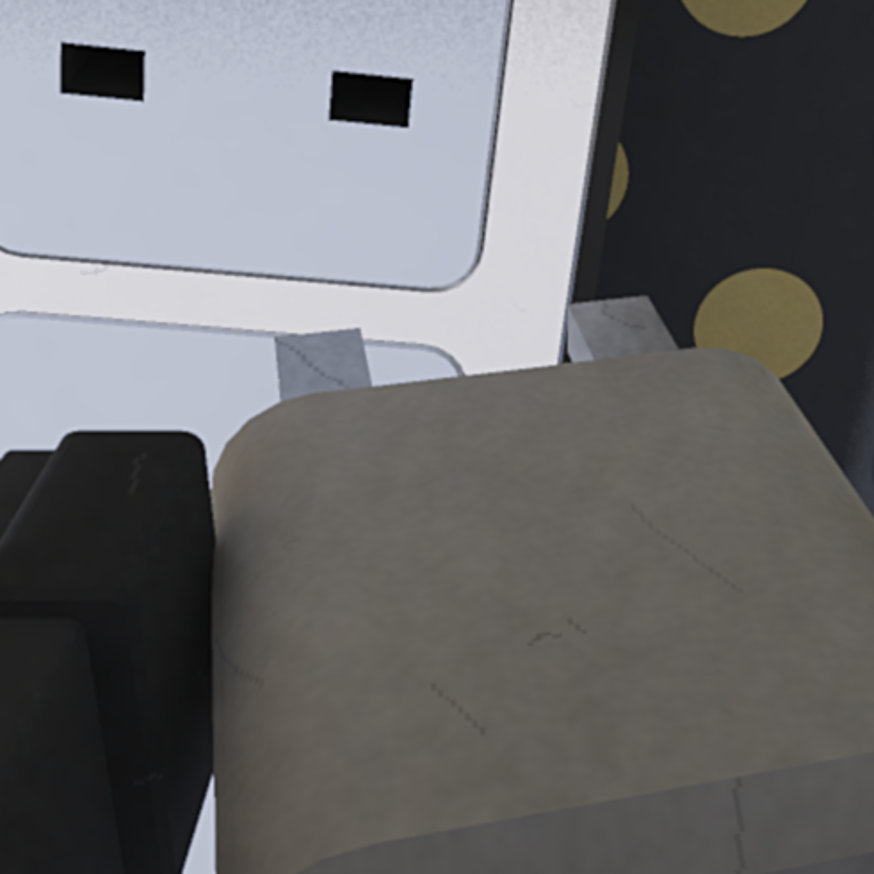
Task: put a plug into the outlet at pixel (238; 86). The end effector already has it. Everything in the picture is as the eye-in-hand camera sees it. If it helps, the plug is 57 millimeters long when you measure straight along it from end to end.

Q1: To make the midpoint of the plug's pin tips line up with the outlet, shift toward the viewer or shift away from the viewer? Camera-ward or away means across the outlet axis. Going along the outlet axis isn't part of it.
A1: toward
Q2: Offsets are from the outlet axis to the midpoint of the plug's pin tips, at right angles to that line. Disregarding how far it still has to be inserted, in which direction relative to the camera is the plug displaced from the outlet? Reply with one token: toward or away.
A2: away
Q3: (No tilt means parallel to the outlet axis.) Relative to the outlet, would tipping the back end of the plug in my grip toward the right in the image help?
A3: No
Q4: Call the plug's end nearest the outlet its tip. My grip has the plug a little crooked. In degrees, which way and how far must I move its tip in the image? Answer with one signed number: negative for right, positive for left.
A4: -9°
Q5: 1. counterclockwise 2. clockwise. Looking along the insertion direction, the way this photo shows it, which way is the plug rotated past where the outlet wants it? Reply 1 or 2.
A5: 1
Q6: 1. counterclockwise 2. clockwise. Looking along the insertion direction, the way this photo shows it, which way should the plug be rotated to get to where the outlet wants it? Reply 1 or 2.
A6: 2
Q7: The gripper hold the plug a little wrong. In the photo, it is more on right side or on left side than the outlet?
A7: Right side
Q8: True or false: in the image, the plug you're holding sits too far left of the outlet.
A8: False
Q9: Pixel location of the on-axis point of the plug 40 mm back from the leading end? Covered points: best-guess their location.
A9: [588, 706]
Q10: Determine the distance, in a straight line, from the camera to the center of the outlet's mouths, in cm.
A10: 12.7 cm
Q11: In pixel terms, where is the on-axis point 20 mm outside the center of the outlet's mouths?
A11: [199, 177]
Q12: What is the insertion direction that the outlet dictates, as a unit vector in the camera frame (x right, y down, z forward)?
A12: [-0.08, -0.39, 0.92]
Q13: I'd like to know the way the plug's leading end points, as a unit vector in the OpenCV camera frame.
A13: [-0.23, -0.40, 0.89]
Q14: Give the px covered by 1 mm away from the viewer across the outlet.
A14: 11.3
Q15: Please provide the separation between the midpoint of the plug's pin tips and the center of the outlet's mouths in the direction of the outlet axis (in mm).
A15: 19.3 mm
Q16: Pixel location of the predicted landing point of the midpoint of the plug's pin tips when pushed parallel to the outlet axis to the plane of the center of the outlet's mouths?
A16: [464, 230]
